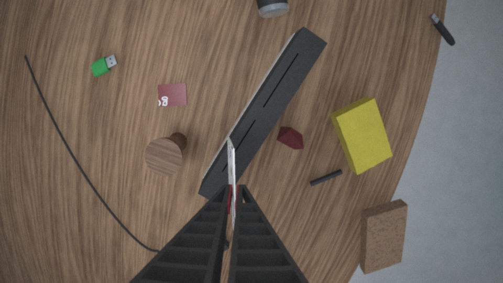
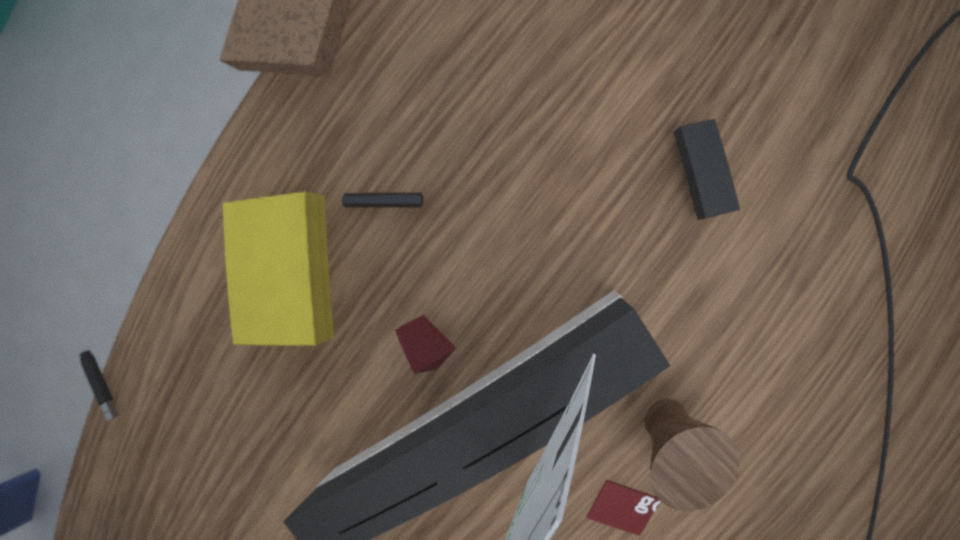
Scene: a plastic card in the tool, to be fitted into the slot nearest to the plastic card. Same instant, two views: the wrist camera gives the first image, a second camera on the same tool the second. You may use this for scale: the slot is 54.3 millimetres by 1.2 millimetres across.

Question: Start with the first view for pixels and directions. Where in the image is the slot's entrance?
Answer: [238, 146]
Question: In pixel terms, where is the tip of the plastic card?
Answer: [228, 168]
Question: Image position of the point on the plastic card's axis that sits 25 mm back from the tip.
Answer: [229, 174]
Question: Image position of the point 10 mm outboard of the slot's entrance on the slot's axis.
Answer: [238, 149]
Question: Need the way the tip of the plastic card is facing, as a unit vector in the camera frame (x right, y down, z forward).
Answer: [-0.12, -0.10, 0.99]
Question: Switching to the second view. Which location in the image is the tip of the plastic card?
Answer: [559, 424]
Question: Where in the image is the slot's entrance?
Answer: [522, 434]
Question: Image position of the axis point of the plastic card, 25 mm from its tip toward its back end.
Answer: [548, 461]
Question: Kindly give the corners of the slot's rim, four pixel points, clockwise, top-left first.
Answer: [464, 466], [582, 395], [584, 397], [466, 468]
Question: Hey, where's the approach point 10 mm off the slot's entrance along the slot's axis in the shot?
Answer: [521, 444]
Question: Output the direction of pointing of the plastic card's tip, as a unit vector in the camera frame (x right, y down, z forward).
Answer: [0.27, -0.15, 0.95]
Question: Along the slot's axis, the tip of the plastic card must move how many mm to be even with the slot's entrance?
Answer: 15.3 mm
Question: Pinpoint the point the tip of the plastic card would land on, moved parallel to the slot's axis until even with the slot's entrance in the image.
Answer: [559, 409]
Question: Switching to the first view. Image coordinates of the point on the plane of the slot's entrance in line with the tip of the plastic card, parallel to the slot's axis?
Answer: [229, 162]
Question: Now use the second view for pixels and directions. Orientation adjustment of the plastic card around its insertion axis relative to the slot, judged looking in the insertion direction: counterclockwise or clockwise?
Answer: clockwise
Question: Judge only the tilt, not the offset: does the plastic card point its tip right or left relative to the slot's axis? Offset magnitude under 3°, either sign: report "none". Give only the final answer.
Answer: right
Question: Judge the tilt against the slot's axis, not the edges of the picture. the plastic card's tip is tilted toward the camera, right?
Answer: yes
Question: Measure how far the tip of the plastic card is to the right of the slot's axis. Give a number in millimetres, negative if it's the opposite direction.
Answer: 12.3
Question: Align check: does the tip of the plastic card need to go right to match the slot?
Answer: no
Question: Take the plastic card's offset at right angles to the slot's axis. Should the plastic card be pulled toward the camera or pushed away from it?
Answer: pushed
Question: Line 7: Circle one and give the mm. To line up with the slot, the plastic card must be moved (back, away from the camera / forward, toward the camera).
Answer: Back, away from the camera, 10.6 mm
